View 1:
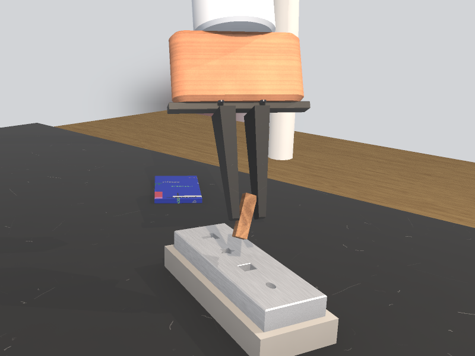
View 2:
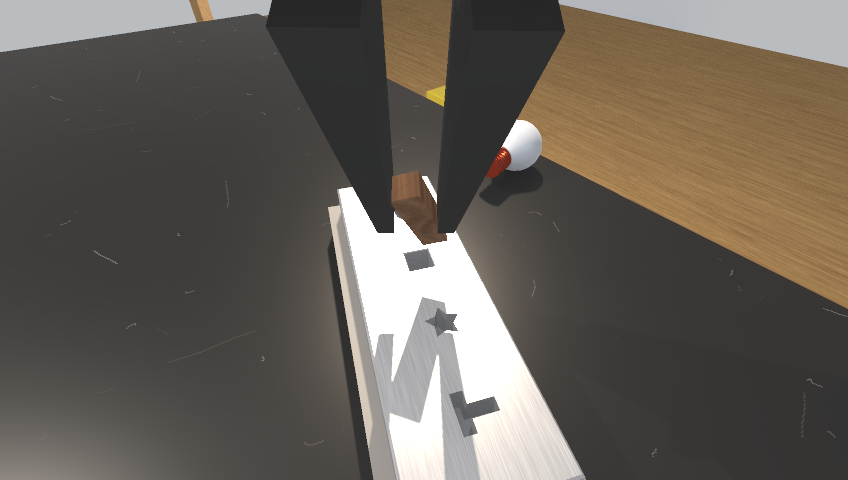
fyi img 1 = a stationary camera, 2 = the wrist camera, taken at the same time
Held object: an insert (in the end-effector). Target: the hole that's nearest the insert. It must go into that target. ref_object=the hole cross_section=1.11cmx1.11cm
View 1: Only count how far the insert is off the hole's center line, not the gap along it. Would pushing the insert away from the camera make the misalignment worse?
Yes

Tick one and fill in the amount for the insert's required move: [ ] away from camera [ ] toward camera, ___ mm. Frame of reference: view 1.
Toward camera, 5.0 mm

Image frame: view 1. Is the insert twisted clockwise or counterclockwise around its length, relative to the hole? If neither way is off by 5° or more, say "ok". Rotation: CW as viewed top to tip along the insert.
clockwise

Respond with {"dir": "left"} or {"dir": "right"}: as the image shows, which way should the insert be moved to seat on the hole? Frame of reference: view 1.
{"dir": "right"}

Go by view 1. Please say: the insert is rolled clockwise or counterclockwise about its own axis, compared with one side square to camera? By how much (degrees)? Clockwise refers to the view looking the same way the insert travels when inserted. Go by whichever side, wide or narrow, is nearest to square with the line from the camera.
Unclear from this view: probably between 1° clockwise and 37° counterclockwise. I'd look again from closer, or from another side.

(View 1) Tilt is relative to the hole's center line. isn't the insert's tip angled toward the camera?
yes

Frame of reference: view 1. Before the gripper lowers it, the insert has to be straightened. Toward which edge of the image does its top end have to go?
Left

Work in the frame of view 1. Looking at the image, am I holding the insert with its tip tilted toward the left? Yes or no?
Yes
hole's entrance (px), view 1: (247, 267)
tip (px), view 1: (239, 238)
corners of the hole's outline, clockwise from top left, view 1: (238, 265), (250, 263), (257, 268), (244, 271)
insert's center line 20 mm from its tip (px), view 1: (245, 213)
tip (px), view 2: (434, 232)
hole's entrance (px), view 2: (419, 259)
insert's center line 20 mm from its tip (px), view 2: (418, 208)
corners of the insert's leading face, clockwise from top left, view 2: (421, 223), (445, 218), (447, 241), (423, 245)
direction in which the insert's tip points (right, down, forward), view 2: [0.29, 0.39, 0.88]
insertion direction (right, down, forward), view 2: [-0.01, 0.74, 0.68]
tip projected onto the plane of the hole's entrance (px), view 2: (432, 270)
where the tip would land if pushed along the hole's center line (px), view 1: (238, 264)

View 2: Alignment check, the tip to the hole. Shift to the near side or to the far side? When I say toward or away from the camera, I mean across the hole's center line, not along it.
far side
